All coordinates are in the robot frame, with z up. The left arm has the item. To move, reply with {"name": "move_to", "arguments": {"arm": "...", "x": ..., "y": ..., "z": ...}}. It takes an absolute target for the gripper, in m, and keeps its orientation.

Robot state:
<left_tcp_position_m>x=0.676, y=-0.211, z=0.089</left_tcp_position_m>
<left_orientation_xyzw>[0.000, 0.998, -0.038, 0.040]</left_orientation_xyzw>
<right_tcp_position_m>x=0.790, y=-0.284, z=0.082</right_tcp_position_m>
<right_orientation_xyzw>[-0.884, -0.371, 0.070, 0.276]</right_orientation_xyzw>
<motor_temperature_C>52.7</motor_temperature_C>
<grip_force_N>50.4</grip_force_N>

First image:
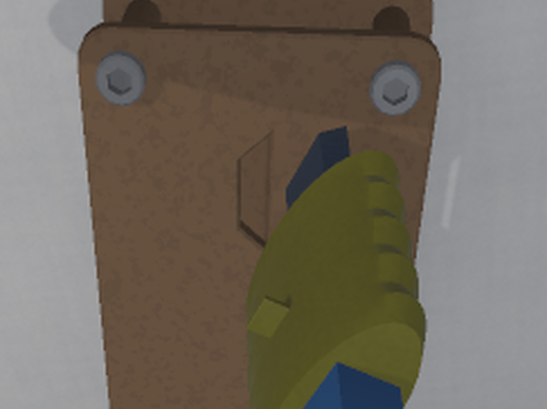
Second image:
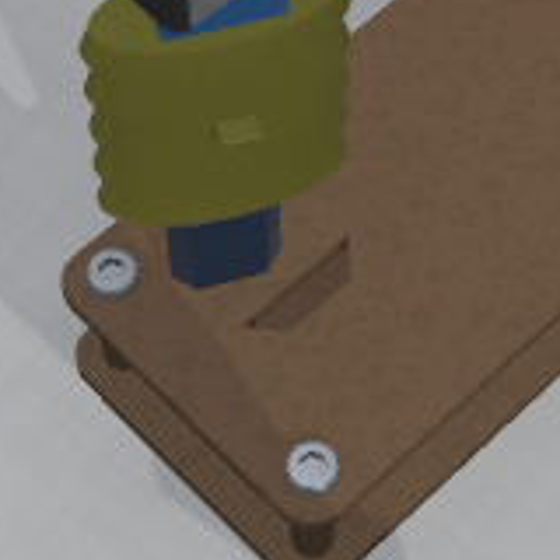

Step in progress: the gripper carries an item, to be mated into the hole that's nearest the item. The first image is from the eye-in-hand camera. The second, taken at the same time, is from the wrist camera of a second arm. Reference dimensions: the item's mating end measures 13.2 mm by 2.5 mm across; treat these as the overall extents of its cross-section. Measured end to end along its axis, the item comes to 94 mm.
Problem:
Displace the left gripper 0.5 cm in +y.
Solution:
{"name": "move_to", "arguments": {"arm": "left", "x": 0.676, "y": -0.206, "z": 0.089}}
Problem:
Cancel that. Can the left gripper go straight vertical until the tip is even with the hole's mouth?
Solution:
{"name": "move_to", "arguments": {"arm": "left", "x": 0.676, "y": -0.211, "z": 0.087}}
